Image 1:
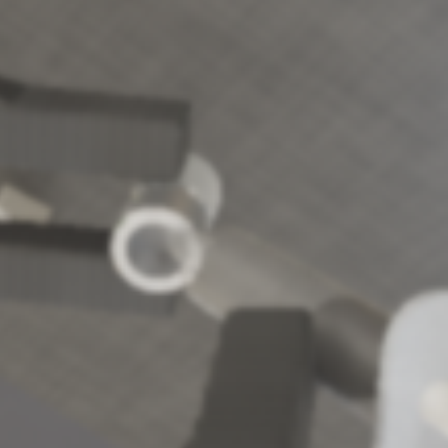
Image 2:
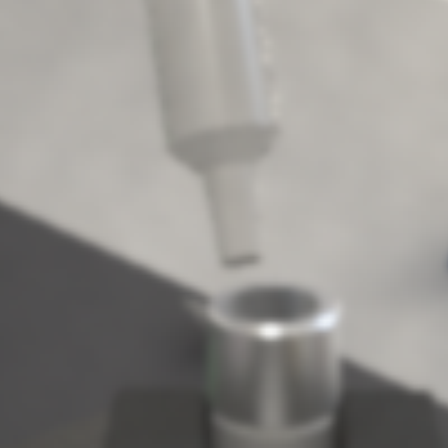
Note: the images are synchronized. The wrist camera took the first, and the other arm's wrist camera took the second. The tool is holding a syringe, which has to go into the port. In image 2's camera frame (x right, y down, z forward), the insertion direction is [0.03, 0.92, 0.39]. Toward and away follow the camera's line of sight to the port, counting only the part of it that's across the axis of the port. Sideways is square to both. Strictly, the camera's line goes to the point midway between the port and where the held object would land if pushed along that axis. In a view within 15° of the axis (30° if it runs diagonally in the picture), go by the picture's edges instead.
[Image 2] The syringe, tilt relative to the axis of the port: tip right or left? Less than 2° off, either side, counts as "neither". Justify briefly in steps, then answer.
Tip at [242, 261]
20 mm back along its center line: [211, 64]
If it were straight, that would be at [241, 56]
The difference has a component of 31.5 px left
At about 10.56 px/mm, that's 31.5 / 10.56 = 3.0 mm
Its rear end leans asin(3.0 / 20) = 9° that way, so its tip points right
Answer: right
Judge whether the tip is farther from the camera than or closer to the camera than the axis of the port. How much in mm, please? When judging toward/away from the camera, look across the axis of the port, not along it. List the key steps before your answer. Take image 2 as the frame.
Image 2: tip at [242, 261], port at [273, 304]
Image 1: tip at [182, 243], port at [156, 251]
Let g be the gap along the axis, d the offset away from image 2's camera, and s the offset to the right in image 2
s ≈ -2.9 mm
In image 2 it looks 4.1 mm out along the axis: 0.92 g + 0.39 d = 4.1
In image 1 it looks 2.9 mm across the axis (right is positive): 0.95 d + 0.3 s = 2.9
Solving: g = 2.8 mm, d = 4.0 mm
Answer: farther, 4.0 mm
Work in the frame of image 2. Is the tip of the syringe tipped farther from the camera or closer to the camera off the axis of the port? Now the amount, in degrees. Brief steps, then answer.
If it were straight, the syringe would be seen about 69° from end-on
It's seen about 101° from end-on
Its rear end leans 101 - 69 = 32° farther from the camera, so its tip points closer to the camera
Answer: closer, 32°
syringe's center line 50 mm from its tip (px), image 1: [374, 362]
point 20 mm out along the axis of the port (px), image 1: [130, 316]
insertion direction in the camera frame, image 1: [0.07, -0.40, 0.91]
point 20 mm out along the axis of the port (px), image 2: [273, 97]
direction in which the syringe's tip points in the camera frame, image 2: [0.14, 0.98, -0.17]
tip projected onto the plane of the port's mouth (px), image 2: [242, 288]
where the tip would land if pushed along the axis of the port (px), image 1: [185, 235]
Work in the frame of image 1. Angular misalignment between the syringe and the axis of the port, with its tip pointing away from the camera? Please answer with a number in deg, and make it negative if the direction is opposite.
+19
